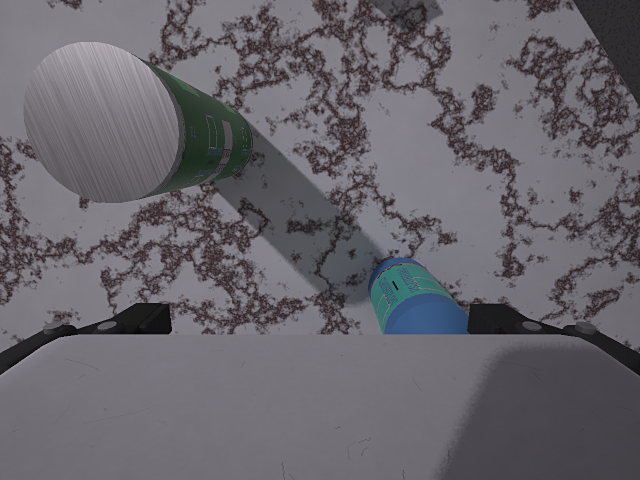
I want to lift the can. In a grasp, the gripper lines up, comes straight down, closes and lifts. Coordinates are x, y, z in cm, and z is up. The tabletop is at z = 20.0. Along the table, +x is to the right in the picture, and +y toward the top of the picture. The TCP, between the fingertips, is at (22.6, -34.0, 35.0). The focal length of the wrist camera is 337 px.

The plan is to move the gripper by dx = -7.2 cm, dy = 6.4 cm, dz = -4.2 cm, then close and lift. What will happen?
It's held firmly, and lifts cleanly.
